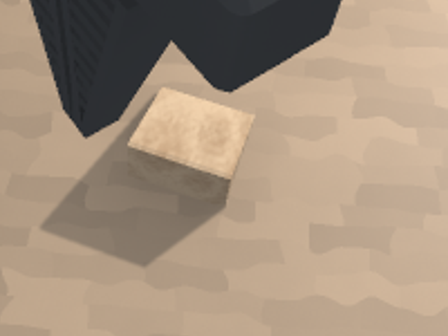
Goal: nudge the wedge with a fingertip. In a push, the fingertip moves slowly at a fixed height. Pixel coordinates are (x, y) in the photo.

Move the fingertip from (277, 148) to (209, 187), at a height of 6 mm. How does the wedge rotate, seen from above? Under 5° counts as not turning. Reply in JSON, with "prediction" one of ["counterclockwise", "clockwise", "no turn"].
{"prediction": "clockwise"}
